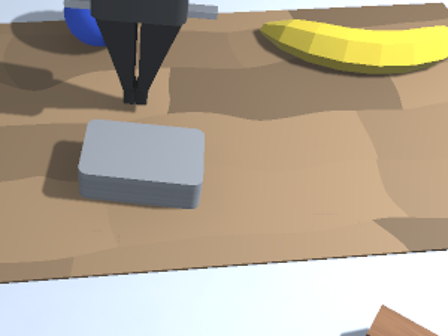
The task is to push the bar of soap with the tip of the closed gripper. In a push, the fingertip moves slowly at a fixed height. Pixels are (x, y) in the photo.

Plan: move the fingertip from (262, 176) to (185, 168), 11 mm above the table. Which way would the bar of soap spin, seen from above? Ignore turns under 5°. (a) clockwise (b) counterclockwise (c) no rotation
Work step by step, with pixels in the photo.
In the photo, it goes mostly left.
The center of mass is at (142, 162).
The push's line passes through the center of mass.
Pushing left, through the center of mass, slides it with almost no turn.
Answer: c
